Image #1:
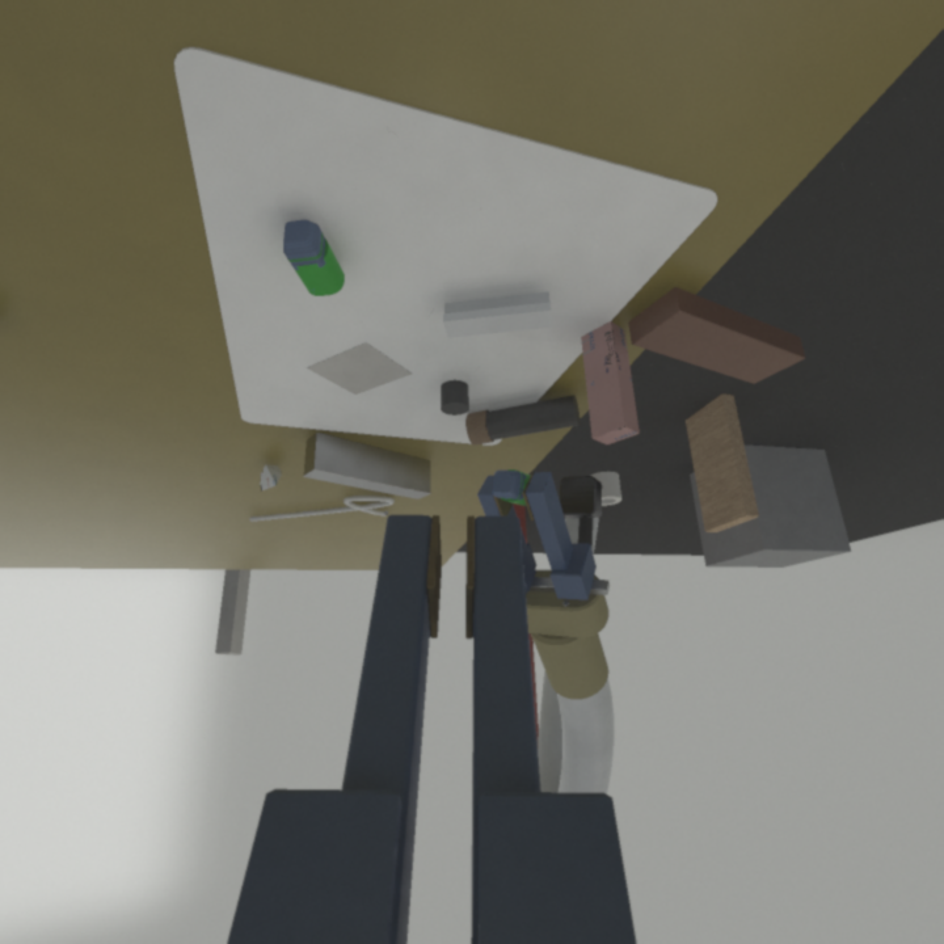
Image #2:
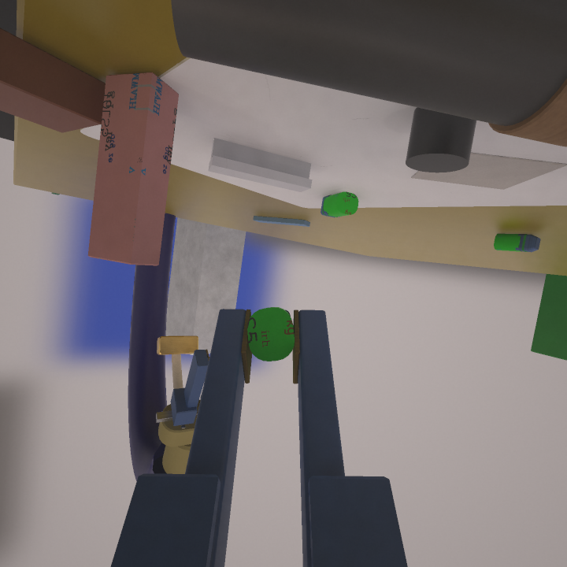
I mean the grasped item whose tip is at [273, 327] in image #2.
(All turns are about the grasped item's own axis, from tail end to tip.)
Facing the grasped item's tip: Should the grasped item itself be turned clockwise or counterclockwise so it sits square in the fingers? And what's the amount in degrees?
Counterclockwise, 6°
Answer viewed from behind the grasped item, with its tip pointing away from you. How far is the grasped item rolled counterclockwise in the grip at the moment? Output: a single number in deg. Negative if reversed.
+6
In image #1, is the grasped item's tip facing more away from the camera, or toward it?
Toward
